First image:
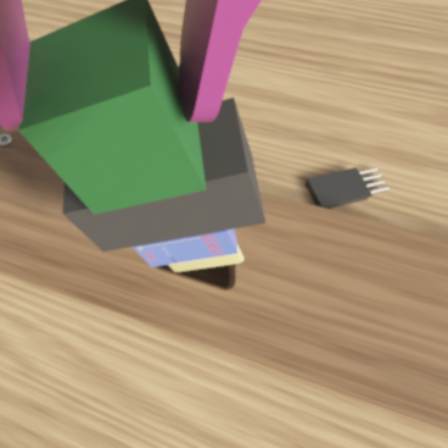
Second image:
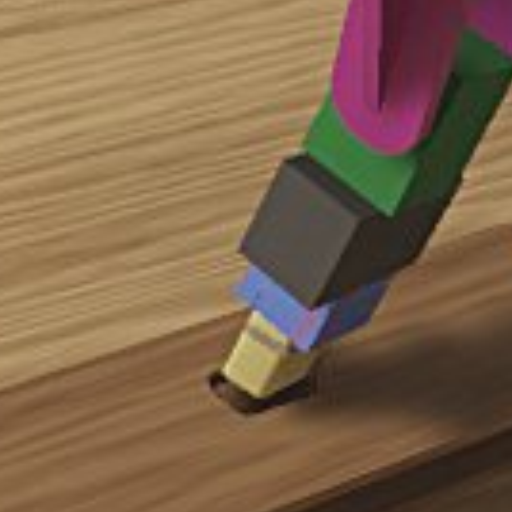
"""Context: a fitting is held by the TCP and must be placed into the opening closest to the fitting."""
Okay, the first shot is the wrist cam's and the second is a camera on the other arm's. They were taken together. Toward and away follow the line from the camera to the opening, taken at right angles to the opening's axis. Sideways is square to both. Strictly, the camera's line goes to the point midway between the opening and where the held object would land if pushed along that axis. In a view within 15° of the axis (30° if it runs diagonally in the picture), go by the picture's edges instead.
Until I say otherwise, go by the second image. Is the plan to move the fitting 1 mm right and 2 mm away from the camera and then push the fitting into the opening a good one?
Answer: No. Swing the fitting's top 17 deg left and 14 deg towards the camera, pivoting on its bottom. Turn it 20 deg clockwise, as seen from its top. Then make that move, and push it straight in.
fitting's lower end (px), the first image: [206, 253]
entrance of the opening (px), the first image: [195, 258]
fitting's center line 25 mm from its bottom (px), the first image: [180, 214]
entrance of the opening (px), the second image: [272, 379]
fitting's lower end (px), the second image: [267, 373]
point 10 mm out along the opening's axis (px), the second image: [277, 347]
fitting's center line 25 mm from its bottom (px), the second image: [319, 276]
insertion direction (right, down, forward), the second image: [-0.07, 0.75, 0.66]
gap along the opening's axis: 4 mm
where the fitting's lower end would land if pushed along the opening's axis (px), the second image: [265, 386]
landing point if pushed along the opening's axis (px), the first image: [204, 257]
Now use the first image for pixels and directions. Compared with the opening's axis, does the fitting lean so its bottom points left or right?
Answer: right
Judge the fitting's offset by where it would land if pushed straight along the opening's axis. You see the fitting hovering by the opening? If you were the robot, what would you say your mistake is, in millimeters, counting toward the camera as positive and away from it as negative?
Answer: -1 mm
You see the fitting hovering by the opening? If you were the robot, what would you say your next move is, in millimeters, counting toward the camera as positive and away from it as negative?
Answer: +1 mm
